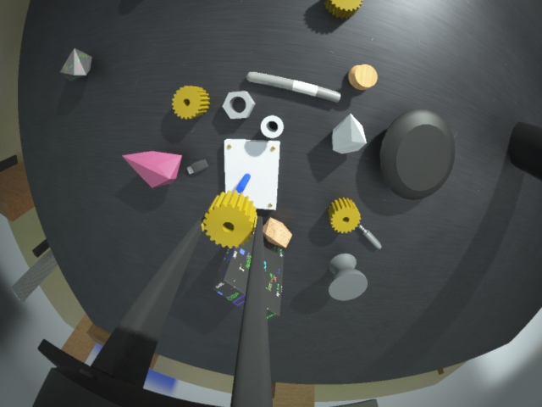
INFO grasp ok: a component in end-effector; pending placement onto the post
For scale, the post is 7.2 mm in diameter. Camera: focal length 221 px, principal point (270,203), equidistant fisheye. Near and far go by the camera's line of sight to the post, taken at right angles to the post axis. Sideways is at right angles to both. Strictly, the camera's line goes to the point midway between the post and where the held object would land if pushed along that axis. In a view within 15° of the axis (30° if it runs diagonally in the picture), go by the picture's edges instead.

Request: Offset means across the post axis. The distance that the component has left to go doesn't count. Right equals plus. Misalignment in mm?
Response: 4 mm
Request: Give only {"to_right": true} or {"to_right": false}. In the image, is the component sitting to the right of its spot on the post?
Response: {"to_right": true}
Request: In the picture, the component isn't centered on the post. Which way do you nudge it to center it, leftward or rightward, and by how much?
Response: Leftward, 4 mm
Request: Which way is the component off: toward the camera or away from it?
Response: Toward the camera, 3 mm.
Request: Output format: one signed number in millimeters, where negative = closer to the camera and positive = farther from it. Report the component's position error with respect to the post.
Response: -3
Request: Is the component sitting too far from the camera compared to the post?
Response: No
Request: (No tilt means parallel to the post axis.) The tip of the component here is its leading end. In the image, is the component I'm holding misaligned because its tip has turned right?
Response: No
